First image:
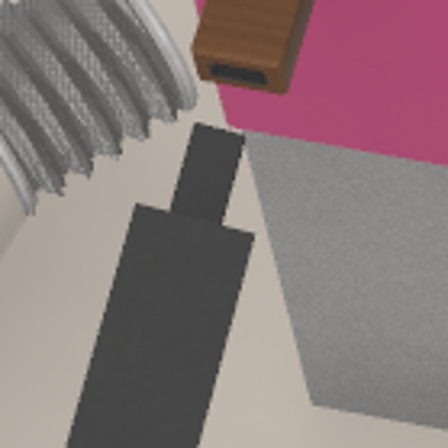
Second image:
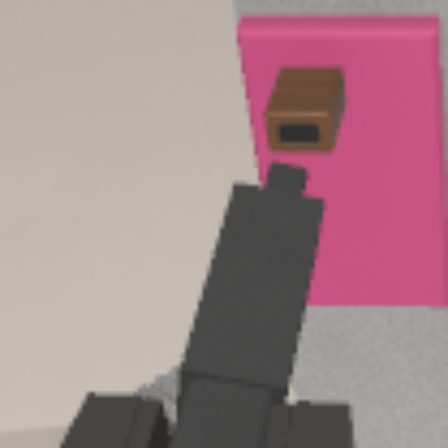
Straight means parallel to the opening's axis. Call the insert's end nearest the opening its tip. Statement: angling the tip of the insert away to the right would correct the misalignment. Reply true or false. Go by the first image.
true
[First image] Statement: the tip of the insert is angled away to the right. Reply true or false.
false
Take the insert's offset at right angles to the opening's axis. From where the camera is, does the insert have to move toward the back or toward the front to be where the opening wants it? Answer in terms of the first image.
front
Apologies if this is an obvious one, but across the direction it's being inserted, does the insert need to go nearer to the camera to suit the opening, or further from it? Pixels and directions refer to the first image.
nearer
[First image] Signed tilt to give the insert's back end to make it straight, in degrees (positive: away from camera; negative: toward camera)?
-6°
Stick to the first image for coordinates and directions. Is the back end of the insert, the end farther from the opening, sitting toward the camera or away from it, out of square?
Away from it
